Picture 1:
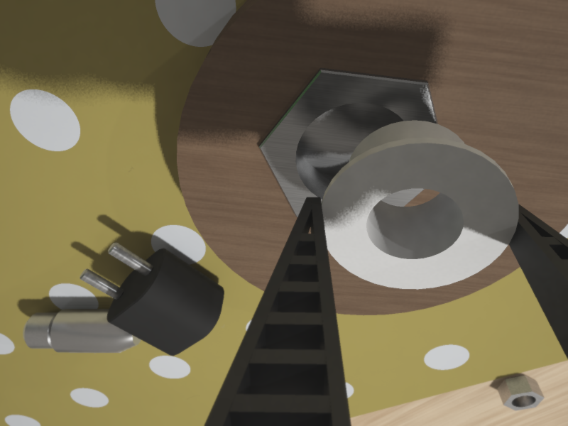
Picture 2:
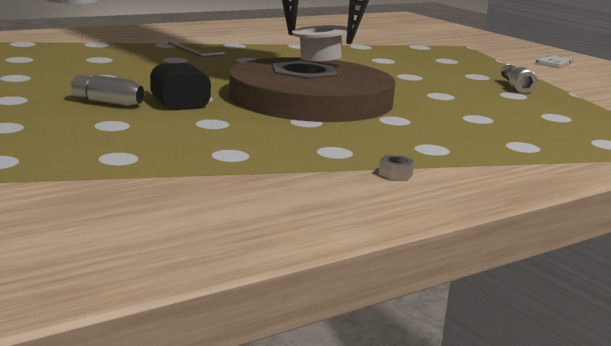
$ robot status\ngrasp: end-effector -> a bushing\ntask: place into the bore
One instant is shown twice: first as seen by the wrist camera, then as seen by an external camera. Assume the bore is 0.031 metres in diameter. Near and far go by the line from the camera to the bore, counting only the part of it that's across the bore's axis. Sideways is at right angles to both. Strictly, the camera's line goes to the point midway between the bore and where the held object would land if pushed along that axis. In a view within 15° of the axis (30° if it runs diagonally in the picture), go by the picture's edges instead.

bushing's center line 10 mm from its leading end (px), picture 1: (410, 200)
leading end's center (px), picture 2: (321, 57)
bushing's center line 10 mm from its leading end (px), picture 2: (321, 42)
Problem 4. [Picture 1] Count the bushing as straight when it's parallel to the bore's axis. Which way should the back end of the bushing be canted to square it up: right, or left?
It should be canted right.
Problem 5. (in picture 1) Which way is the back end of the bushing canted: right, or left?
It's canted left.
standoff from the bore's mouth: 9 mm
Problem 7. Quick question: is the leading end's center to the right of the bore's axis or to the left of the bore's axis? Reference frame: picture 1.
right
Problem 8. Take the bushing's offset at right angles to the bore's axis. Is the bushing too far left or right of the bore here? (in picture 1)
right
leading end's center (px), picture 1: (407, 175)
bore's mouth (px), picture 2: (304, 68)
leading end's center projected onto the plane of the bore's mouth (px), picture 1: (400, 155)
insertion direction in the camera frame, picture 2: [-0.06, 0.94, 0.34]
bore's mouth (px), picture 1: (354, 158)
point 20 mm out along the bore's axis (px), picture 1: (363, 204)
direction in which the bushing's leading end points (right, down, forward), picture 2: [0.06, 0.94, 0.33]
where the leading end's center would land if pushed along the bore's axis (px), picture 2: (320, 70)
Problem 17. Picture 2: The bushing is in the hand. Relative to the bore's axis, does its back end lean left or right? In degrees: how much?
7 degrees left
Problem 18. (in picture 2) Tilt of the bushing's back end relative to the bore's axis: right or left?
left
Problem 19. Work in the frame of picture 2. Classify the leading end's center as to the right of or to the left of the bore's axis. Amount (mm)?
11 mm right
